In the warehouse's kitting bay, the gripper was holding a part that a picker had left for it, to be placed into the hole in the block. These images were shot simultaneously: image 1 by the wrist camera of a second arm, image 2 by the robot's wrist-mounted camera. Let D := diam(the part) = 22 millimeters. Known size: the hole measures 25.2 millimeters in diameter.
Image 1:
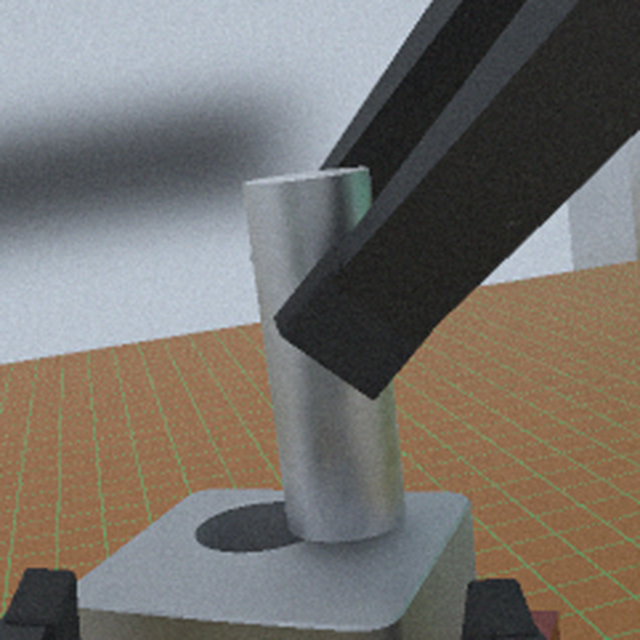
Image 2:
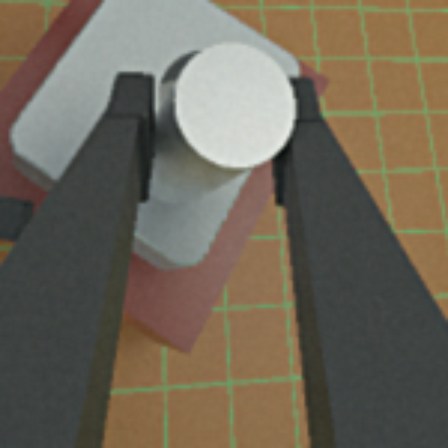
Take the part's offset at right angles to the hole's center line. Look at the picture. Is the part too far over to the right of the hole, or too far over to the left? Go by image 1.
right
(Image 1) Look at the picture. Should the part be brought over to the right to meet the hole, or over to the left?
left
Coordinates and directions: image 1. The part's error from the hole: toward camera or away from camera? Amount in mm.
Toward camera, 5.0 mm.
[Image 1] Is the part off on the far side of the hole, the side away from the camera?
No
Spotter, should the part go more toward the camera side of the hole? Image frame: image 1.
No
